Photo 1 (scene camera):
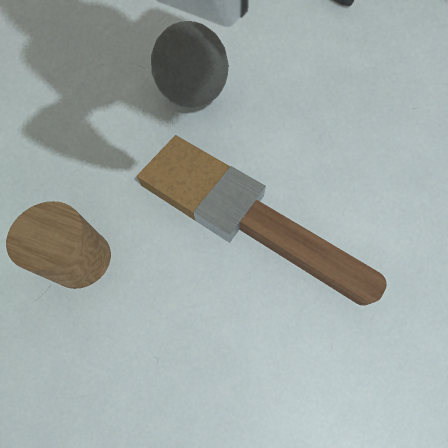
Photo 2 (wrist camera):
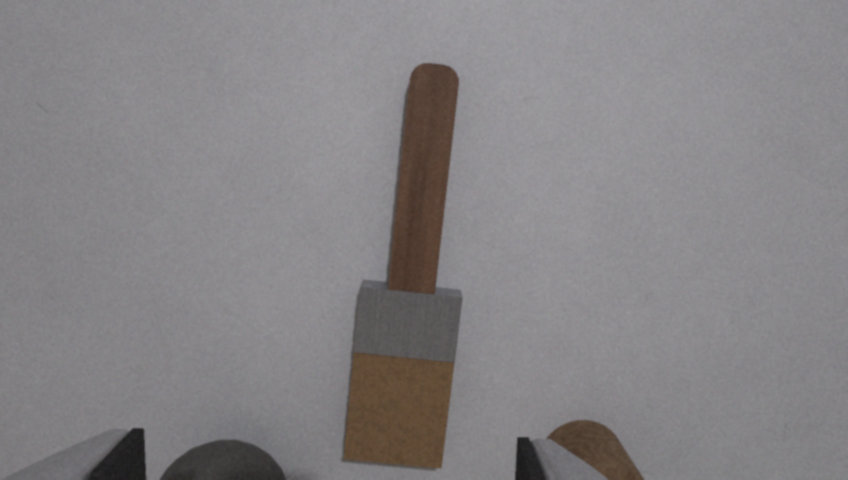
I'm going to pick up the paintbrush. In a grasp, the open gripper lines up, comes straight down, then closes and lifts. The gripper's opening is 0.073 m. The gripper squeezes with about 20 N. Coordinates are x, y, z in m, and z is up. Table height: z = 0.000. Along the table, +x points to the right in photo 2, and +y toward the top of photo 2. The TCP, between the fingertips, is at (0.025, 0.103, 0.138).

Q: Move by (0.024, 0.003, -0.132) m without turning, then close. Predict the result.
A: It's held firmly, and lifts cleanly.

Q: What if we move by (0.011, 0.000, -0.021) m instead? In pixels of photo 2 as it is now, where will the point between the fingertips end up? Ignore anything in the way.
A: (389, 424)

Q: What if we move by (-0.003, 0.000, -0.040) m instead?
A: (338, 393)

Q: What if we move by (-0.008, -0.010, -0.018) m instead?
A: (309, 469)
